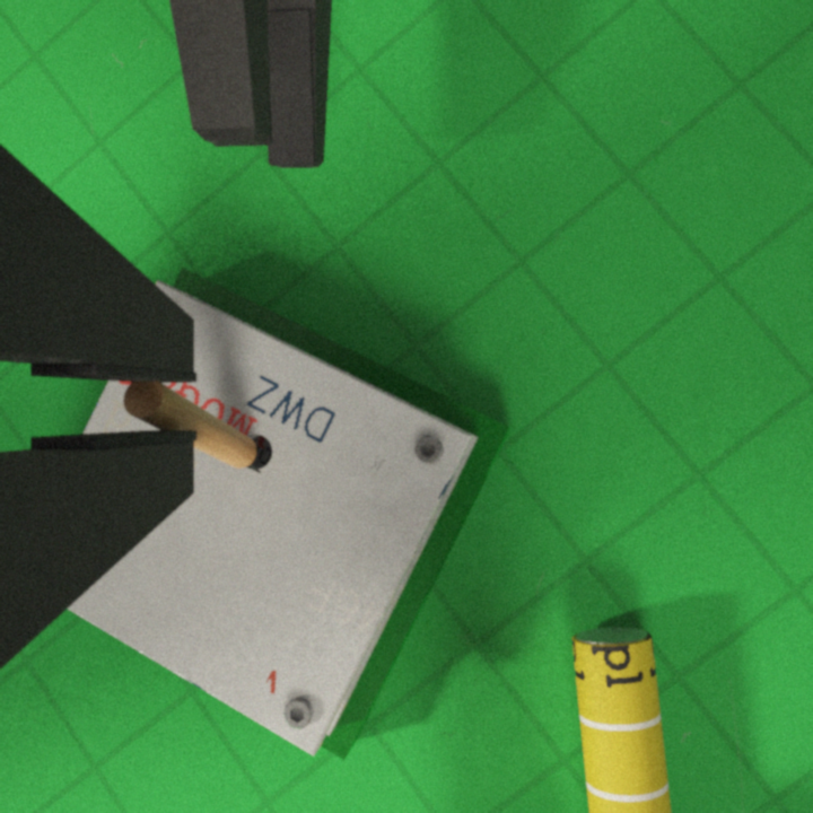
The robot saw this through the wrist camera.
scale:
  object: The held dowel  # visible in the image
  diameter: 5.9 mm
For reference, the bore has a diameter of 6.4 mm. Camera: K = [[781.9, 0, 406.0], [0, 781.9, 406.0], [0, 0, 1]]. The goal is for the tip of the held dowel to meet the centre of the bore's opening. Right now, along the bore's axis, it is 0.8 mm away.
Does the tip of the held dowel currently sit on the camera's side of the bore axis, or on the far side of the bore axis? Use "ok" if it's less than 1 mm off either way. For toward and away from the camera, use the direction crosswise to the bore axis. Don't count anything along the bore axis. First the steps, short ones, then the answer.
Leading end at [240, 452], bore at [255, 451]
Gap along the axis ≈ 0.8 mm
Pushed straight in, it lands at [242, 452]
Its miss has a component of 12.8 px away from the camera
Scale that way ≈ 5.36 px/mm
Offset = 12.8 / 5.36 = 2.4 mm
Answer: far side

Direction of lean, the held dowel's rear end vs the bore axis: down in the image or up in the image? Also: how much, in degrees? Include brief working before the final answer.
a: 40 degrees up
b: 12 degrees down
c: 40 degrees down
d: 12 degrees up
Leading end at [240, 452]
30 mm back along its center line: [157, 405]
If it were straight, that would be at [161, 450]
The difference has a component of 45.7 px up in the image
At about 7.14 px/mm, that's 45.7 / 7.14 = 6.4 mm
Its rear end leans asin(6.4 / 30) = 12° that way, so its leading end points down in the image
Answer: d

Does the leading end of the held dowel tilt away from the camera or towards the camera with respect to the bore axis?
towards
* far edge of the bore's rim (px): [238, 451]
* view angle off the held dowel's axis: 26 degrees
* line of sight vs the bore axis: 20 degrees
